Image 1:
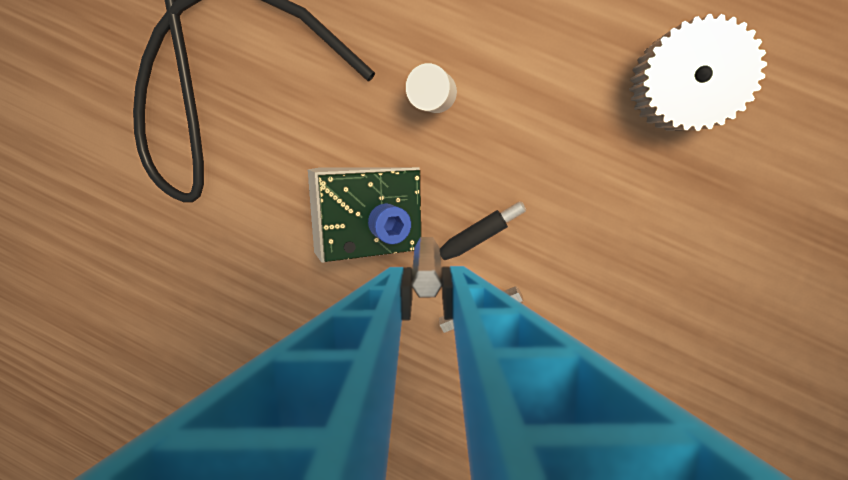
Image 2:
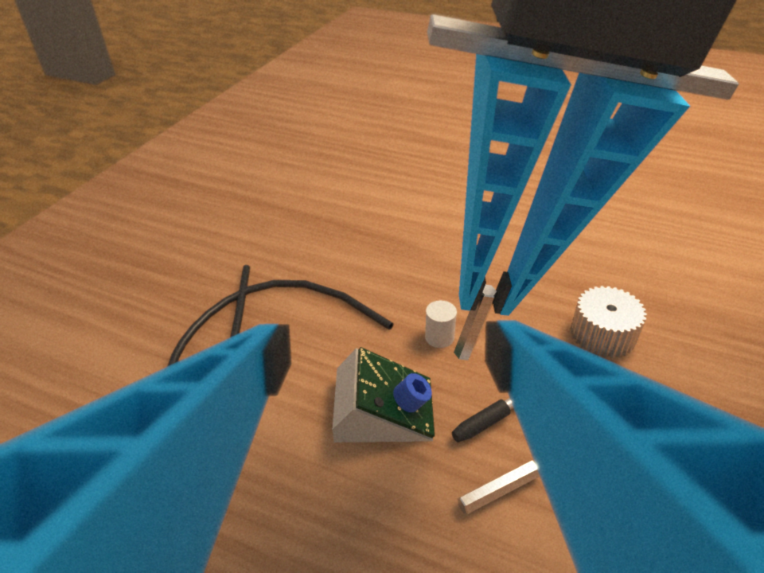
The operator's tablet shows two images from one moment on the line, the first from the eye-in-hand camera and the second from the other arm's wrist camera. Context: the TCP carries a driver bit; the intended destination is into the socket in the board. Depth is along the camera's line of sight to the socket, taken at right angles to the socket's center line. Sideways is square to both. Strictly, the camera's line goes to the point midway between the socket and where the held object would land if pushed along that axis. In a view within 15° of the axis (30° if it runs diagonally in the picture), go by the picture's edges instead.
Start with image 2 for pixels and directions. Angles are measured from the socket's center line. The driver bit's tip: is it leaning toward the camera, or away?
away

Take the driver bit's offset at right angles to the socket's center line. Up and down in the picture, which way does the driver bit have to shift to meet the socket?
Up

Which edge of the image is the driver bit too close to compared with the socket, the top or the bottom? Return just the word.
bottom

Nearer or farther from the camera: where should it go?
farther

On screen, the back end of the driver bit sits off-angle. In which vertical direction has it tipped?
Up

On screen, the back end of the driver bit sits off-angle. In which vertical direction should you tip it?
Down
